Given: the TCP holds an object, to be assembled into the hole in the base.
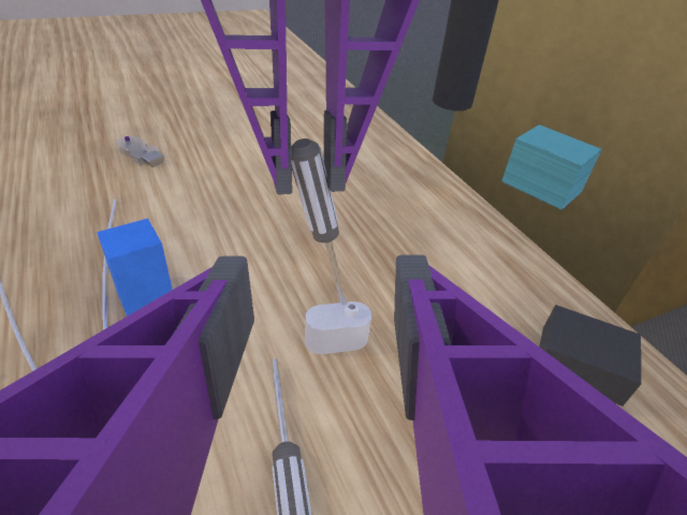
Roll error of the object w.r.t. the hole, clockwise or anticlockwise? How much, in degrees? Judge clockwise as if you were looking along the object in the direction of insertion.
Unclear from this view: somewhere between 8 degrees clockwise and 42 degrees anticlockwise. A closer look or another angle would help.
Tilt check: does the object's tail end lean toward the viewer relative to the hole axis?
yes
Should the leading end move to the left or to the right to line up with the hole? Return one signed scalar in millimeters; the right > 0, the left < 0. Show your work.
Leading end at [344, 303], hole at [351, 306]
Gap along the axis ≈ 1.1 mm
Pushed straight in, it lands at [344, 304]
Its miss has a component of 7.7 px to the left
Scale that way ≈ 1.63 px/mm
Offset = 7.7 / 1.63 = 4.7 mm
Final answer: 4.7
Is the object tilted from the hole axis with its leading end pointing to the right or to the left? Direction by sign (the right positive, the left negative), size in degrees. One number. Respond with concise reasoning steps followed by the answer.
Leading end at [344, 303]
50 mm back along its center line: [328, 243]
If it were straight, that would be at [351, 239]
The difference has a component of 22.1 px to the left
At about 1.84 px/mm, that's 22.1 / 1.84 = 12.0 mm
Its tail end leans asin(12.0 / 50) = 14° that way, so its leading end points to the right
Final answer: 14
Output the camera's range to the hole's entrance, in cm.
29.5 cm
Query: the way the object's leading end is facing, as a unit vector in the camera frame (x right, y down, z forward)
[0.17, 0.71, 0.68]
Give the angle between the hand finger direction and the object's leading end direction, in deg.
20 degrees
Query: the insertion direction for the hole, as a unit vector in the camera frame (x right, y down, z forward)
[-0.07, 0.75, 0.66]
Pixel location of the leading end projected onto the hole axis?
[352, 305]
